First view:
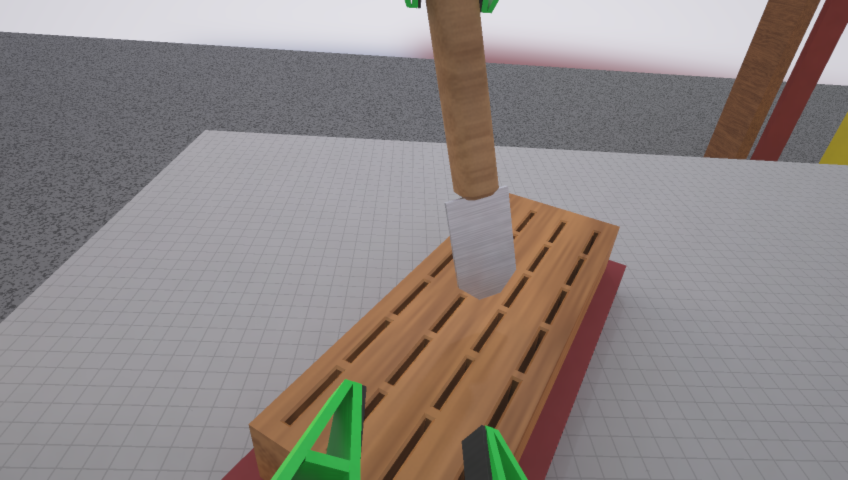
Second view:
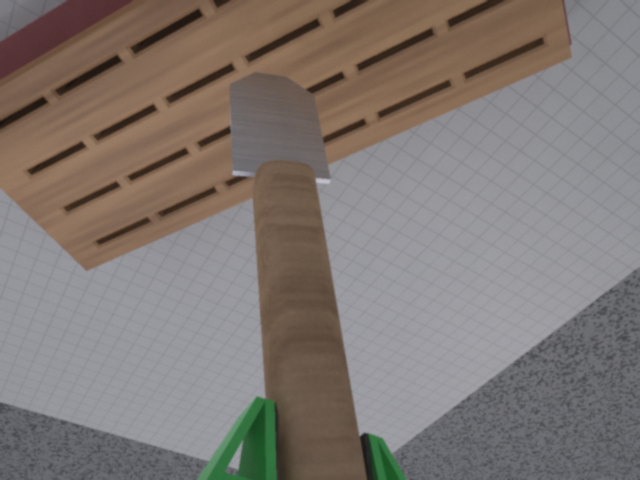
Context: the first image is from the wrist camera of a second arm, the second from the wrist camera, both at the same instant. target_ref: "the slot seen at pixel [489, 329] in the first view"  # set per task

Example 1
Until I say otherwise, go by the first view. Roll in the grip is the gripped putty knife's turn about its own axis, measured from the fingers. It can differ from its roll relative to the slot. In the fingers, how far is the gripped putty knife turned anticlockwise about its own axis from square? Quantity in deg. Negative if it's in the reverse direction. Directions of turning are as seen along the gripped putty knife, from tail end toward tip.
17
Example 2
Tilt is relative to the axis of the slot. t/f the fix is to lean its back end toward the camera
true
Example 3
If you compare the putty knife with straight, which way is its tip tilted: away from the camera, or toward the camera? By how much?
Toward the camera, 6 degrees
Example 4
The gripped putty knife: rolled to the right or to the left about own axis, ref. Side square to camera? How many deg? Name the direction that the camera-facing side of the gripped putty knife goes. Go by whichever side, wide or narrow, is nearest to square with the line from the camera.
right, 23°
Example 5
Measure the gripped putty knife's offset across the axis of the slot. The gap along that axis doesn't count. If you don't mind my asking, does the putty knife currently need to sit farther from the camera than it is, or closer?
closer
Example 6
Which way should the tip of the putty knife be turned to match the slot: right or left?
Left
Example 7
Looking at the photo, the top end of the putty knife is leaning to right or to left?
left
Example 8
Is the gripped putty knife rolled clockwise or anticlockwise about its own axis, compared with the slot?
clockwise
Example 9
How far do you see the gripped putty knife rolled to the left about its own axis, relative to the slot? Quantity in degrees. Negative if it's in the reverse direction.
39
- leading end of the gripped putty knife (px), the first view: [489, 295]
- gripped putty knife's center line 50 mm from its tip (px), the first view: [473, 173]
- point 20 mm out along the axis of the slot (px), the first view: [497, 290]
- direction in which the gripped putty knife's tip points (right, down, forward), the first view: [0.16, 0.90, 0.40]
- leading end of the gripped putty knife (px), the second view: [270, 75]
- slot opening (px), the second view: [282, 41]
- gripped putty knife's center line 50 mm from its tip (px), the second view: [285, 201]
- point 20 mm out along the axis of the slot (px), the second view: [279, 64]
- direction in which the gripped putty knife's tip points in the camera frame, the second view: [-0.13, -0.79, 0.60]
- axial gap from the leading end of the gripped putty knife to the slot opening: 11 mm
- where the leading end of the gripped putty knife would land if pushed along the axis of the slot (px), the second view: [272, 62]
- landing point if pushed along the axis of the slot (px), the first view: [485, 317]
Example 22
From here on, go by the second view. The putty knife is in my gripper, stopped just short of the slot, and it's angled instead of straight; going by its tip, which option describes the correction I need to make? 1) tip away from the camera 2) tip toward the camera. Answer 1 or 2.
1
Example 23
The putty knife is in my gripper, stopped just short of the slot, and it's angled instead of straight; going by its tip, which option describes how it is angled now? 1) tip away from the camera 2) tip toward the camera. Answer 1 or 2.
2
